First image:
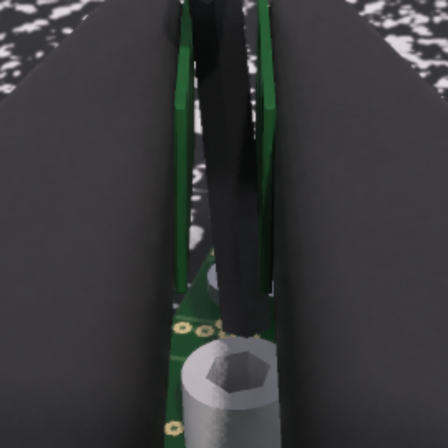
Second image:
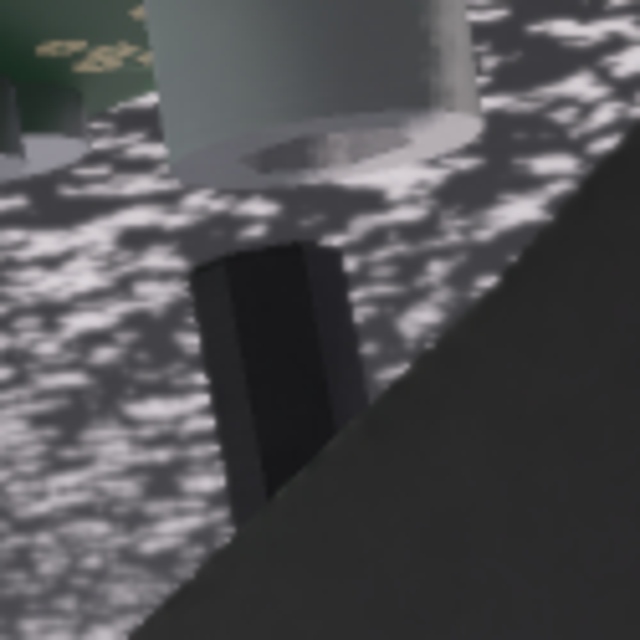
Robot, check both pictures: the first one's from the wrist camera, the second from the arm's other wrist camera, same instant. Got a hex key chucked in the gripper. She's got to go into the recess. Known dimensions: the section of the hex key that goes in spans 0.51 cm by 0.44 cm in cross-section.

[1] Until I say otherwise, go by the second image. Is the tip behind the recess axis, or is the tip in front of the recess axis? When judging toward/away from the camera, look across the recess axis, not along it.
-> Behind

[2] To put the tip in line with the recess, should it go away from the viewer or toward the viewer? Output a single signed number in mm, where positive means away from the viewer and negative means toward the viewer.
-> -2.5

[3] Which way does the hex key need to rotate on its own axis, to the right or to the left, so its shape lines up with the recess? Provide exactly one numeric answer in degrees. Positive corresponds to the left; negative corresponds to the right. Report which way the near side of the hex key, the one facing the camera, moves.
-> -16

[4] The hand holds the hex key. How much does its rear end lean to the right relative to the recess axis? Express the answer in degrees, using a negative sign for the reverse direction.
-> 2
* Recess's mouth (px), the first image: (238, 371)
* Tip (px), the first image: (246, 324)
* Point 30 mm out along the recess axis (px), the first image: (226, 57)
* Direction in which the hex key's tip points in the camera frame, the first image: [0.08, 0.96, 0.26]
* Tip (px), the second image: (263, 254)
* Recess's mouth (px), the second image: (326, 151)
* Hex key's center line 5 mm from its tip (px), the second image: (291, 410)
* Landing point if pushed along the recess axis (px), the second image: (251, 177)
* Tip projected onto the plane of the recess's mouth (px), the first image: (247, 347)
